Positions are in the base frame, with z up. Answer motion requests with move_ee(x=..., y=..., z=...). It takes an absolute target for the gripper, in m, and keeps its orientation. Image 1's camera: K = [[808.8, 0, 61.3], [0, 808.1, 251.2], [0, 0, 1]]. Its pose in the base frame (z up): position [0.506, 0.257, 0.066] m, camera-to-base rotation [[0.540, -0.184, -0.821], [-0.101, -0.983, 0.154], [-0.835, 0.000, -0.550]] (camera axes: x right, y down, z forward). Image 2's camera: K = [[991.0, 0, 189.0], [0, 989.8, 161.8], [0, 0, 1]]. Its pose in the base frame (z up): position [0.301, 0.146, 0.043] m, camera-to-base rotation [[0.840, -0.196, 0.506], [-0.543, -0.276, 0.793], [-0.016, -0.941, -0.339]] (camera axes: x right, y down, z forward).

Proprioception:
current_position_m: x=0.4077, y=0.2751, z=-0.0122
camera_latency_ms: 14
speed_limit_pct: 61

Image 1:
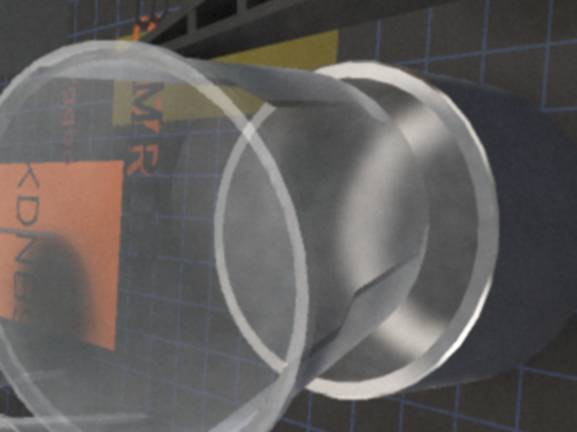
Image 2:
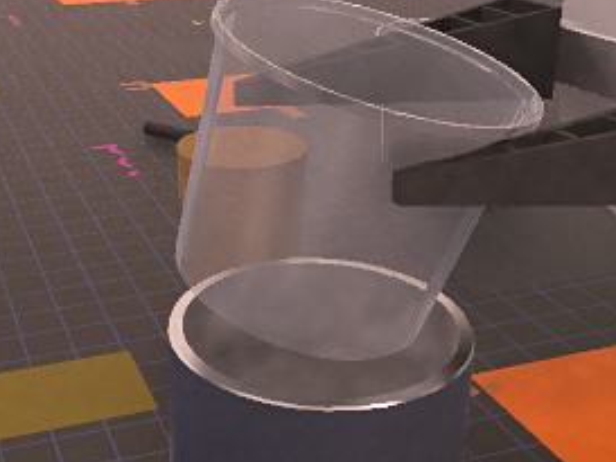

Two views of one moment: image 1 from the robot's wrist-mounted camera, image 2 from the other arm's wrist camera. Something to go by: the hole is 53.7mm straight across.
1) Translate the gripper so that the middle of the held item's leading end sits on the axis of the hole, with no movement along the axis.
move_ee(x=0.4103, y=0.2717, z=-0.0122)
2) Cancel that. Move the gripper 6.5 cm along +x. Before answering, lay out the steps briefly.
Now at x=0.4077, y=0.2751, z=-0.0122
Move by x=0.0650, y=0.0000, z=0.0000
x: 0.4077 + 0.0650 = 0.4727
y: 0.2751 + 0.0000 = 0.2751
z: -0.0122 + 0.0000 = -0.0122
Answer: move_ee(x=0.4727, y=0.2751, z=-0.0122)
